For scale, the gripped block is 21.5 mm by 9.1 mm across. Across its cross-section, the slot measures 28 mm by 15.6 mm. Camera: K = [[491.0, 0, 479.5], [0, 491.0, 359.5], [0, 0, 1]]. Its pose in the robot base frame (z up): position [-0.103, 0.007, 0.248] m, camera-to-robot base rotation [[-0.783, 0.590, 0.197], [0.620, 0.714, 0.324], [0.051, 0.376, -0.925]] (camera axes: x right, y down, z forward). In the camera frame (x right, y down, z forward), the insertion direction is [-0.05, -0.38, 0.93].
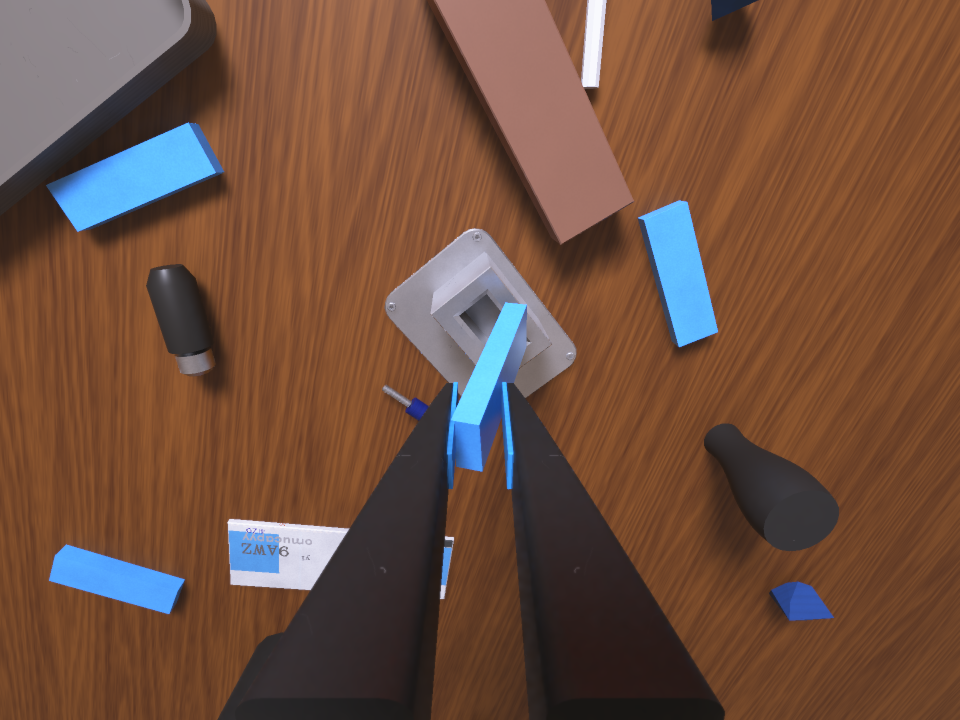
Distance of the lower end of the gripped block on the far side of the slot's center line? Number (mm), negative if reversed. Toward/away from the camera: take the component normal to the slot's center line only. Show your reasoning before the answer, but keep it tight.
Tip at [516, 325], slot at [492, 329]
Gap along the axis ≈ 8.6 mm
Pushed straight in, it lands at [513, 319]
Its miss has a component of 3.8 px closer to the camera
Scale that way ≈ 2.14 px/mm
Offset = 3.8 / 2.14 = 1.8 mm
Answer: -1.8

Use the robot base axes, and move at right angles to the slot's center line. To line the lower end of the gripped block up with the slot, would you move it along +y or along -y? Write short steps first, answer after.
Move right ≈ -10.4 mm, along [-0.93, 0.36, 0.00]
Move farther from the camera ≈ 1.8 mm, along [0.36, 0.93, 0.00]
y: -10.4 × 0.36 + 1.8 × 0.93 = -2.1 mm
Answer: -y

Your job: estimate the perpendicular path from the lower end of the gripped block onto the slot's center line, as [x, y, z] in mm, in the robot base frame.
[10.3, -2.1, 0.0]

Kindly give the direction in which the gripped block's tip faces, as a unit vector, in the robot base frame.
[-0.41, -0.01, -0.91]

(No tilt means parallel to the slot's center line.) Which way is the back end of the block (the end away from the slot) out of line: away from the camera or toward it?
Away from the camera

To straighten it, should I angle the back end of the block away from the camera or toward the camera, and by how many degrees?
Toward the camera, 10 degrees

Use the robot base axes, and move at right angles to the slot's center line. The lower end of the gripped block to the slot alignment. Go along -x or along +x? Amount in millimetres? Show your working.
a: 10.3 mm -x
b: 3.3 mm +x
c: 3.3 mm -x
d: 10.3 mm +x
Move right ≈ -10.4 mm, along [-0.93, 0.36, 0.00]
Move farther from the camera ≈ 1.8 mm, along [0.36, 0.93, 0.00]
x: -10.4 × -0.93 + 1.8 × 0.36 = 10.3 mm
Answer: d

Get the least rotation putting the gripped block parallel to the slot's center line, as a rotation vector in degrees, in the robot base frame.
[0, -24, 0]

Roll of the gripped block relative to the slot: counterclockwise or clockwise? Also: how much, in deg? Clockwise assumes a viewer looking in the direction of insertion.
Clockwise, 37°

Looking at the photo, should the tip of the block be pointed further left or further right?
It should be pointed further left.

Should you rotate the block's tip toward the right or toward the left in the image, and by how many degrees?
Toward the left, 23°
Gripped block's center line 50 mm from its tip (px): [485, 402]
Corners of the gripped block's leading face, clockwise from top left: [505, 302], [526, 304], [526, 347], [506, 344]
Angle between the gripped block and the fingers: 20°
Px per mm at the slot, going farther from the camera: 2.1
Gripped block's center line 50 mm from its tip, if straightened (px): [534, 372]
